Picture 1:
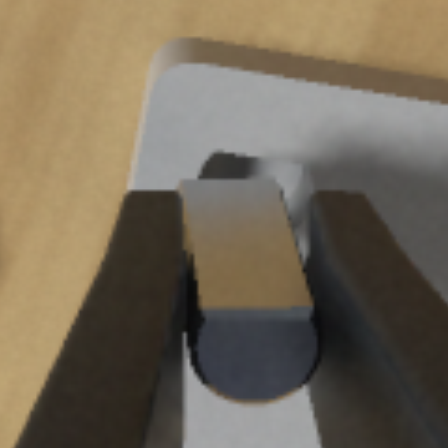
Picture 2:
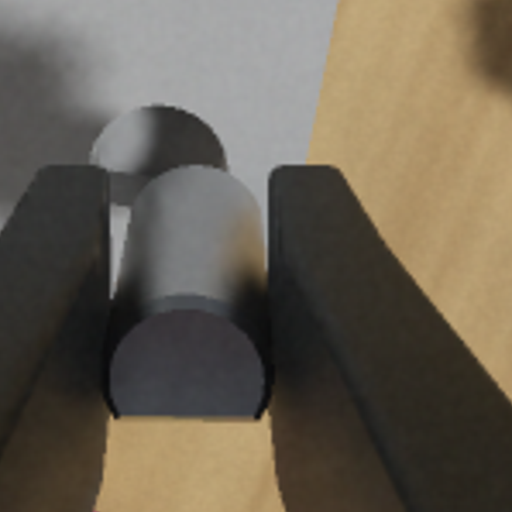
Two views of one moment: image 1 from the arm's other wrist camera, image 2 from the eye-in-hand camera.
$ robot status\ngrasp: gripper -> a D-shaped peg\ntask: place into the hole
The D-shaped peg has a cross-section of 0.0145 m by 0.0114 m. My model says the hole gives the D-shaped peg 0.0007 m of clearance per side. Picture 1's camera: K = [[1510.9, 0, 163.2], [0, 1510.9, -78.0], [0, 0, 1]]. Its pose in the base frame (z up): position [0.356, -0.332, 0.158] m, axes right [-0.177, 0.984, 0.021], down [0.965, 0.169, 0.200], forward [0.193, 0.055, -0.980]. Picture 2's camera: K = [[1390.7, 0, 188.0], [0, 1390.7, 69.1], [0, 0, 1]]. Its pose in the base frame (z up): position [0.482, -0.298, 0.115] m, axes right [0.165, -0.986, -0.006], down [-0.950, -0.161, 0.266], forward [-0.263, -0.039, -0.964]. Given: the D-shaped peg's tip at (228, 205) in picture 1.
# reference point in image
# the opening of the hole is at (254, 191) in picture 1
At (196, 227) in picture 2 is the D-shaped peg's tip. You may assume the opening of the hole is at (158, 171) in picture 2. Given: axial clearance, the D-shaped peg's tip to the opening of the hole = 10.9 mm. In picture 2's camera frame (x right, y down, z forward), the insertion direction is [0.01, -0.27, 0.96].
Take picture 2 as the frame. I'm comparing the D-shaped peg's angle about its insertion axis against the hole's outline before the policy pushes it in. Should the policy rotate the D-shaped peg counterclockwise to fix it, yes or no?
No.
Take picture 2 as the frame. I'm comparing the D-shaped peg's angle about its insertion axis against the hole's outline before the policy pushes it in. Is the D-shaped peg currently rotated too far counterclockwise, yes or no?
Yes.
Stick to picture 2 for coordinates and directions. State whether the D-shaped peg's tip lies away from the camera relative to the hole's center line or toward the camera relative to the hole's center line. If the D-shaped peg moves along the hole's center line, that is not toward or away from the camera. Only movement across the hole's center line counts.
Away
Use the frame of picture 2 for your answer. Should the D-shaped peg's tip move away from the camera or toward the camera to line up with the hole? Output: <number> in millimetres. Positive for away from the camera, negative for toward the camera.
-2.2
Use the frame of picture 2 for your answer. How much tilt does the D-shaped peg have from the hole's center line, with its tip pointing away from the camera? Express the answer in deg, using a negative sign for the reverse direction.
2
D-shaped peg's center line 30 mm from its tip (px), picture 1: (251, 319)
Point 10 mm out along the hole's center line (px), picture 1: (260, 220)
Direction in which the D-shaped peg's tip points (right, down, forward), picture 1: [-0.04, -0.23, 0.97]
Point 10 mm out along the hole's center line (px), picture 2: (156, 203)
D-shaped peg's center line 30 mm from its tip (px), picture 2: (188, 348)
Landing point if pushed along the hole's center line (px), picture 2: (196, 191)
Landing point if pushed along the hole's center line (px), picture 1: (223, 174)
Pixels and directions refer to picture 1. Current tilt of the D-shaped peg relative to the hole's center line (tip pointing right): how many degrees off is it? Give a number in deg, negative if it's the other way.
-1
